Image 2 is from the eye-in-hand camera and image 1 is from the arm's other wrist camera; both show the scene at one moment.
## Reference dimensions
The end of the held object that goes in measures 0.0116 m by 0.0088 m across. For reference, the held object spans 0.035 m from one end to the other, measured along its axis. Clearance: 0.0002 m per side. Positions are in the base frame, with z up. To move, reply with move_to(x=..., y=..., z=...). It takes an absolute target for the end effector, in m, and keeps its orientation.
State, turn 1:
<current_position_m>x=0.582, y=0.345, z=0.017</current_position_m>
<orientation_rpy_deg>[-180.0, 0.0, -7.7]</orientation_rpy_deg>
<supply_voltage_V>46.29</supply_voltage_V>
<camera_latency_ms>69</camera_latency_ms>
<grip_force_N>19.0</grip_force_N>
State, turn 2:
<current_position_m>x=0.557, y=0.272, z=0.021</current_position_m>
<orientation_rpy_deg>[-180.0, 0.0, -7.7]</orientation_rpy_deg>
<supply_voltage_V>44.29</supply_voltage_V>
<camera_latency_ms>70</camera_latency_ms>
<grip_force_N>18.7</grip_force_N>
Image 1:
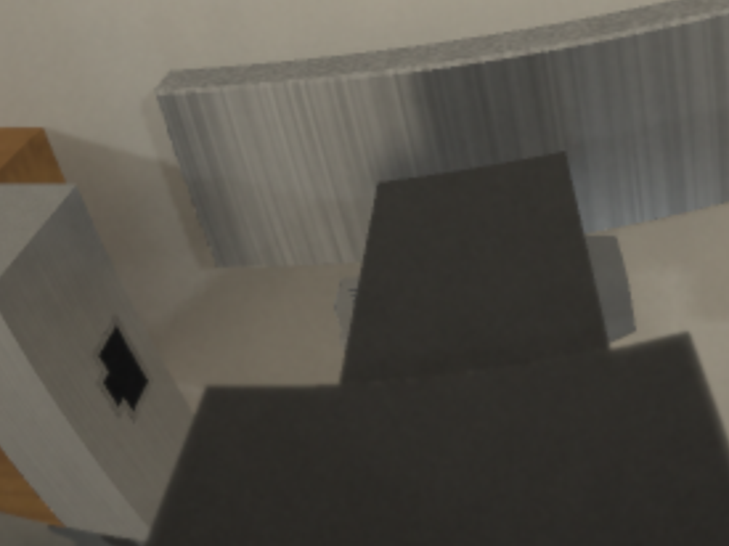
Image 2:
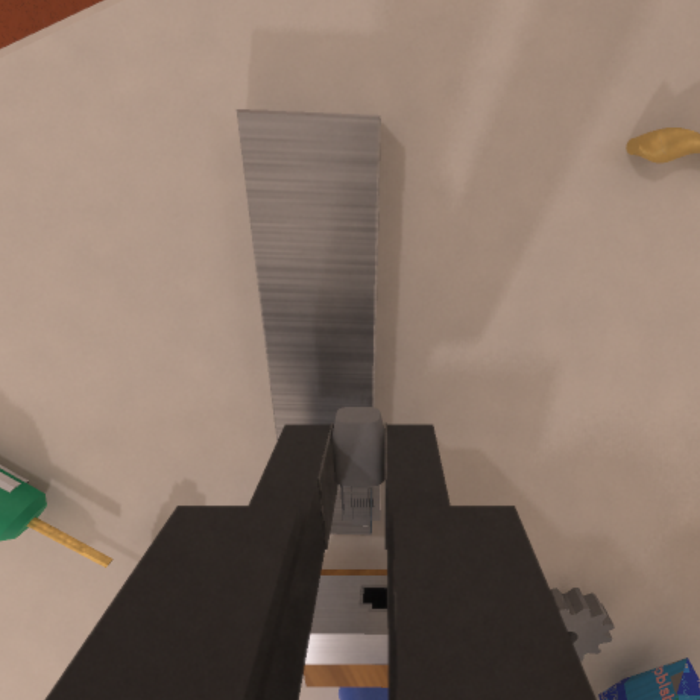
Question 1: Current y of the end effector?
0.272
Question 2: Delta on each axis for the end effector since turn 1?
x=-0.025, y=-0.073, z=0.004
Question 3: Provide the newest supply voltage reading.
44.29 V
